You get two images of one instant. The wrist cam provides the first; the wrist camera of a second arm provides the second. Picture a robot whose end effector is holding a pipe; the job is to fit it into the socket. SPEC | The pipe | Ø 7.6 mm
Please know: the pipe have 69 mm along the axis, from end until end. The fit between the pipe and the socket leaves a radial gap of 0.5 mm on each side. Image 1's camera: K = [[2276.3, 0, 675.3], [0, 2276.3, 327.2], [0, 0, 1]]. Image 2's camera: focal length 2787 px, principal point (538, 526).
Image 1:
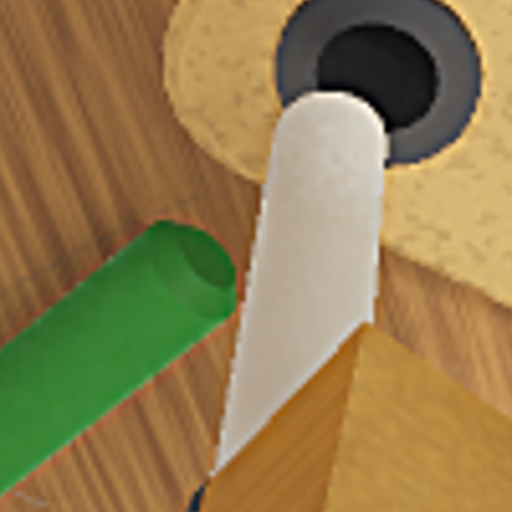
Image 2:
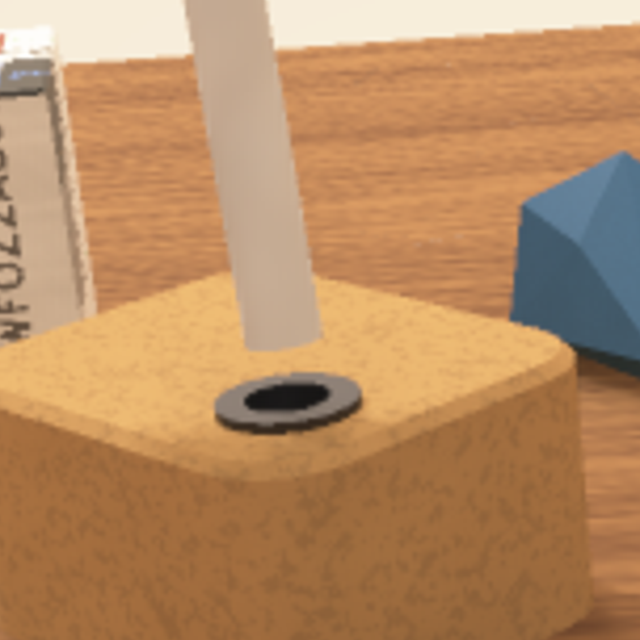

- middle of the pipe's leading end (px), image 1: (330, 143)
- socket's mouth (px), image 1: (377, 78)
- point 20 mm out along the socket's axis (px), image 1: (340, 230)
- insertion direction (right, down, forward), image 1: [0.01, -0.57, 0.82]
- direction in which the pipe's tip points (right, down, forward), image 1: [-0.08, -0.49, 0.87]
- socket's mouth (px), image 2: (287, 397)
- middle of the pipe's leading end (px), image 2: (284, 341)
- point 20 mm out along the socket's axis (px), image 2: (263, 201)
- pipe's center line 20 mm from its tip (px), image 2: (248, 137)
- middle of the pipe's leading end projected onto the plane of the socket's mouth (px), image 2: (292, 406)
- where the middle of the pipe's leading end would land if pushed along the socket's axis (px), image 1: (342, 95)

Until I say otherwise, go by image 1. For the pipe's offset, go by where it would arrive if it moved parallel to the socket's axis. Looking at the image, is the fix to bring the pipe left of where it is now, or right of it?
The fix is to bring it right.

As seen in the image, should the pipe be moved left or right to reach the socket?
Right

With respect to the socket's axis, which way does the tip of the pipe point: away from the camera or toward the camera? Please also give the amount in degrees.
away, 6.3 degrees

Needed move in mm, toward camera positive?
2.0 mm

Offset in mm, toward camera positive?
-2.0 mm

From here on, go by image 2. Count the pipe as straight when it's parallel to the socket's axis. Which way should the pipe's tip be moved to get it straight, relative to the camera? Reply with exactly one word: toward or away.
away

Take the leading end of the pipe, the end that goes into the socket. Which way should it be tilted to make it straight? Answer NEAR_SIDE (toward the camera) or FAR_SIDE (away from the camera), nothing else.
FAR_SIDE
